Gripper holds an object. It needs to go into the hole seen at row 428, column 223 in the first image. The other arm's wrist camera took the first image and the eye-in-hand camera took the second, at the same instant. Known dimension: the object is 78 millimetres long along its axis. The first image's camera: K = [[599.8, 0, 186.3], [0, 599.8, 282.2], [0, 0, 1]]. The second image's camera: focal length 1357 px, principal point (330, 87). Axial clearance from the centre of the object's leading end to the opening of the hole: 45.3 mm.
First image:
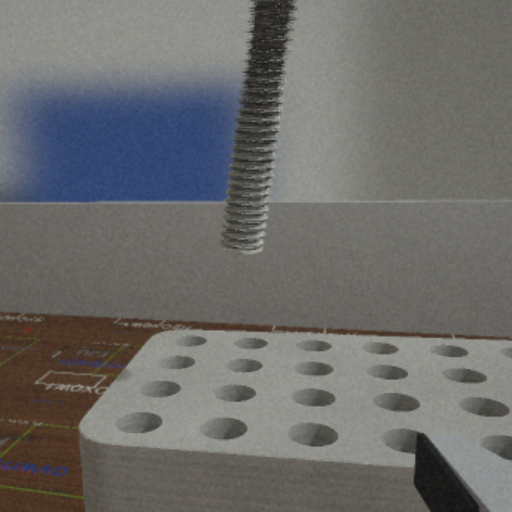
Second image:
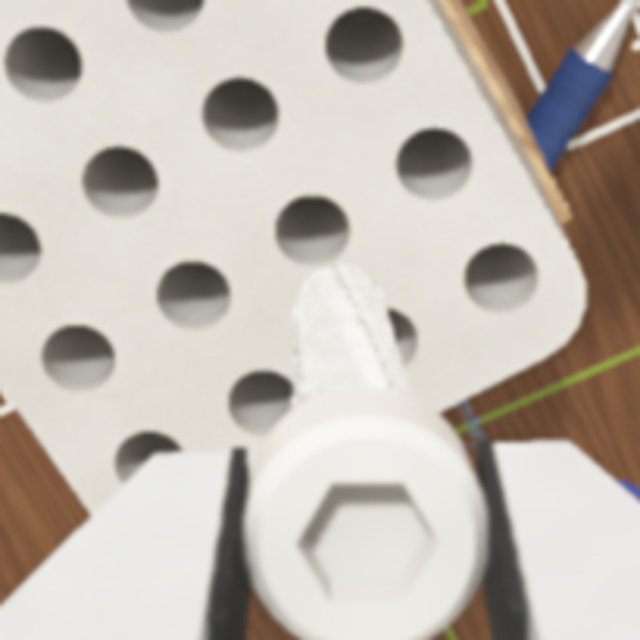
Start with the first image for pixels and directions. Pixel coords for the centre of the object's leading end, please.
(241, 247)

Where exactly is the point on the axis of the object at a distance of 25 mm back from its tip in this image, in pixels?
(253, 155)

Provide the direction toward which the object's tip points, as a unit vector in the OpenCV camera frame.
[-0.09, 0.93, 0.36]

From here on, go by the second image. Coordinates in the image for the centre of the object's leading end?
(339, 307)

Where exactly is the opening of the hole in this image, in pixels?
(434, 164)

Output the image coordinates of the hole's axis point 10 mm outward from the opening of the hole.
(438, 184)

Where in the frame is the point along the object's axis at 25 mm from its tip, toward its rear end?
(345, 357)

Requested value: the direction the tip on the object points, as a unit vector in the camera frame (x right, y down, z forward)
[-0.02, -0.07, 1.00]

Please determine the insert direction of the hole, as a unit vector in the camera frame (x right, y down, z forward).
[0.00, -0.25, 0.97]

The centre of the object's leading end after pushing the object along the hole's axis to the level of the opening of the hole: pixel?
(339, 194)

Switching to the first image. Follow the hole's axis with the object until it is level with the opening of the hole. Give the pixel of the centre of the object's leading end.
(242, 403)

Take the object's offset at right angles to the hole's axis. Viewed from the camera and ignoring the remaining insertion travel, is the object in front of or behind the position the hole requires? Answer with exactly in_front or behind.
behind

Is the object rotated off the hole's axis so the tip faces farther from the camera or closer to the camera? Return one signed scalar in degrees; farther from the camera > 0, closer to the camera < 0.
+8

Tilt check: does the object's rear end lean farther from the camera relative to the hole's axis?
no

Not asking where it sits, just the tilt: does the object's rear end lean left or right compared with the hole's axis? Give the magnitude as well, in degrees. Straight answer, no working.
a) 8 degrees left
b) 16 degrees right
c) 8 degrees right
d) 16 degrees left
c

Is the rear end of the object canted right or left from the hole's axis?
right

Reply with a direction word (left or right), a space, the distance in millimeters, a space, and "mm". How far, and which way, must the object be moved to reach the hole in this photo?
left 5.4 mm

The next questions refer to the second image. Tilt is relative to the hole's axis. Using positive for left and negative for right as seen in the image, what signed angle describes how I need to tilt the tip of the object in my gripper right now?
-3°

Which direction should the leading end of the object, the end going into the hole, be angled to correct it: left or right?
right
